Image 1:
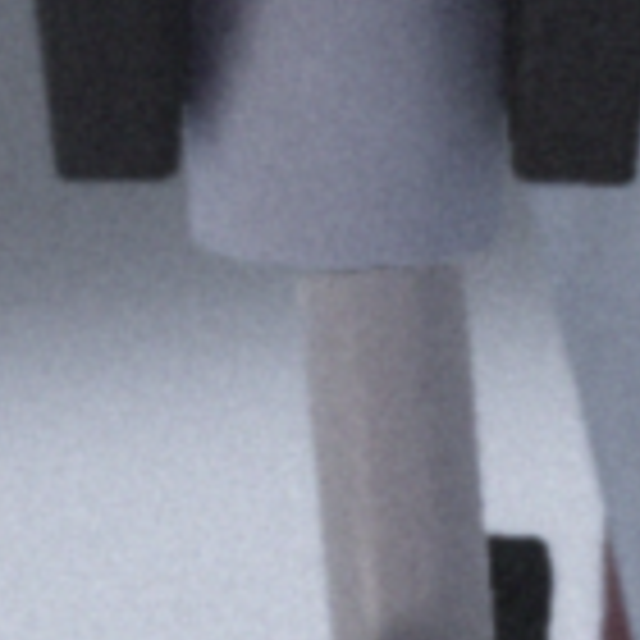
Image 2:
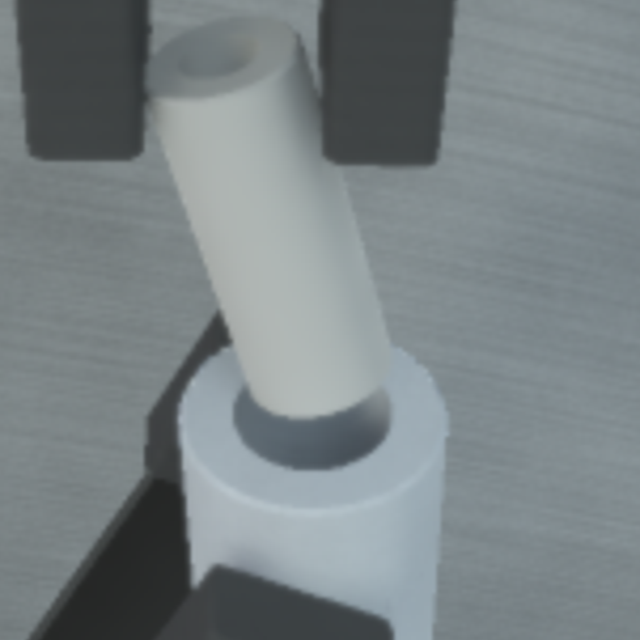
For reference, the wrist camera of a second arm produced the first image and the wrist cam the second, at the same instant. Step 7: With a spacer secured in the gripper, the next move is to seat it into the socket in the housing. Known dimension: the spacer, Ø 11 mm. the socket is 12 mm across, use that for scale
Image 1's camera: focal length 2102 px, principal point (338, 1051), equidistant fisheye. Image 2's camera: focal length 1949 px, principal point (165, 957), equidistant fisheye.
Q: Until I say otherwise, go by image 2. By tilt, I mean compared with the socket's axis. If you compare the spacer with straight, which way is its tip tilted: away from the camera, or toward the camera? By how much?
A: Toward the camera, 5 degrees
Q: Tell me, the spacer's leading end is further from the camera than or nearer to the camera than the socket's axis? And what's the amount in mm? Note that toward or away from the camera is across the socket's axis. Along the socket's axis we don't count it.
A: Further, 2 mm
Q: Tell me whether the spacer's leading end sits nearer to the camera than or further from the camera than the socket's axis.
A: Further
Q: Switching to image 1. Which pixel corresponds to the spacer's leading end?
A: (380, 268)
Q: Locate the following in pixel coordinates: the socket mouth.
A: (346, 233)
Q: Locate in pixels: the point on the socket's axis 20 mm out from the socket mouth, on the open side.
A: (345, 517)
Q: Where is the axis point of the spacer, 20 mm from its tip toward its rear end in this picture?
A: (405, 564)
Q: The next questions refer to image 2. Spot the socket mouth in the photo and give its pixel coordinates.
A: (312, 412)
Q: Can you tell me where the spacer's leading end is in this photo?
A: (320, 368)
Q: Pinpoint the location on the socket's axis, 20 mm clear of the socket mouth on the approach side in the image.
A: (309, 209)
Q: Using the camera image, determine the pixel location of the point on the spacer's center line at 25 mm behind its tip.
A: (231, 92)
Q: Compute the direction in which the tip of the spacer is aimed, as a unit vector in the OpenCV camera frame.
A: [0.29, 0.54, 0.79]
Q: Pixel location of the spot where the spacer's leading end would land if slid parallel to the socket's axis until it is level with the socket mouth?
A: (320, 391)
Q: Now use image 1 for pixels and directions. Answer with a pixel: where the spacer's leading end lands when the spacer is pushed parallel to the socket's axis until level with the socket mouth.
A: (380, 231)
